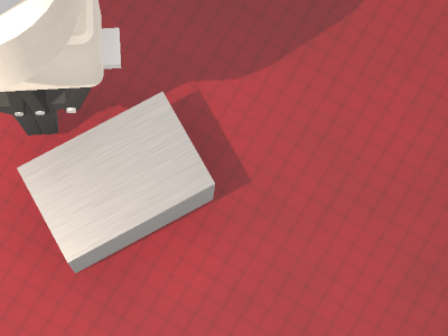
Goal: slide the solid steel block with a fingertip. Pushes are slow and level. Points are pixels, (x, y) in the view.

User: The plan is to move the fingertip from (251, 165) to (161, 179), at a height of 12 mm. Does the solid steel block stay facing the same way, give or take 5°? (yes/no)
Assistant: yes
